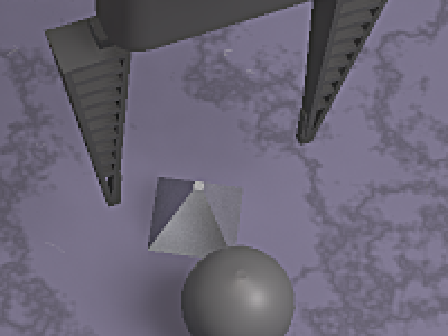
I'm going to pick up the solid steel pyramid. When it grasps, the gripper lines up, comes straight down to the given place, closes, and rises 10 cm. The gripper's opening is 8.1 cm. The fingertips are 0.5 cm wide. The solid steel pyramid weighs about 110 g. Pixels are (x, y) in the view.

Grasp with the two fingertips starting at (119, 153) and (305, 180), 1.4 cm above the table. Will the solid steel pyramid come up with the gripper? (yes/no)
no
